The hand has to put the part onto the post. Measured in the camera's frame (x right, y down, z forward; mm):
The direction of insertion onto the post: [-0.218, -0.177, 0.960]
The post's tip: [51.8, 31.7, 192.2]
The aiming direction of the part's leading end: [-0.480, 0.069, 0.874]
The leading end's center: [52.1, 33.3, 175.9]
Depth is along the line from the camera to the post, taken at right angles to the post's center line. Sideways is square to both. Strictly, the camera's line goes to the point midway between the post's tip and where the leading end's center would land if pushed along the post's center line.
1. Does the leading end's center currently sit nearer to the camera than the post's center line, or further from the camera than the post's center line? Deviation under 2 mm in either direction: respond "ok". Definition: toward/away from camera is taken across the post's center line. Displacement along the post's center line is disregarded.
Nearer

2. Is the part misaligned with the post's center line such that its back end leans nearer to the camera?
No

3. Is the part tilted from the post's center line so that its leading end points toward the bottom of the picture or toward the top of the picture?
Down
